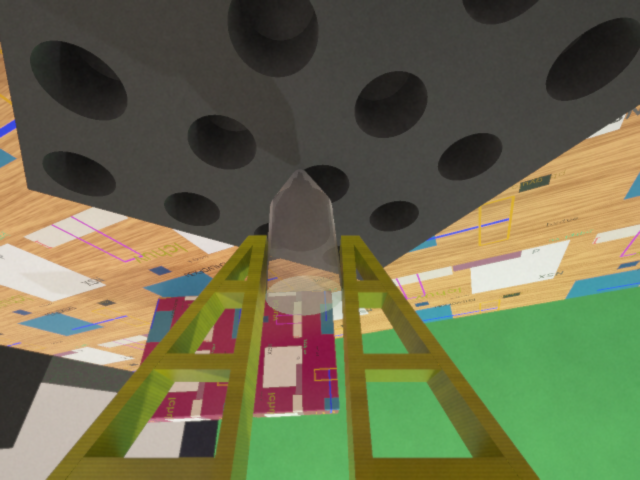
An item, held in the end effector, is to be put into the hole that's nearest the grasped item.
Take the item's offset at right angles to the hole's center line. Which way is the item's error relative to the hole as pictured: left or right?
Left
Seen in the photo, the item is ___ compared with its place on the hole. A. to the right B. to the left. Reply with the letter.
B
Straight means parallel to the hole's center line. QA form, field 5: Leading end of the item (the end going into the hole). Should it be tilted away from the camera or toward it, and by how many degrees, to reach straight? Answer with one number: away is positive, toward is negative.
-6°
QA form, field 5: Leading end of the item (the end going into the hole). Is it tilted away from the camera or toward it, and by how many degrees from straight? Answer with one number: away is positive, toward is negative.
6°
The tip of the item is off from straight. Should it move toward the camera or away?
toward
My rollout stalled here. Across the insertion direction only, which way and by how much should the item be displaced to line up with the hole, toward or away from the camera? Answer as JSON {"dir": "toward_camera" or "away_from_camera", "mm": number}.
{"dir": "away_from_camera", "mm": 9.0}
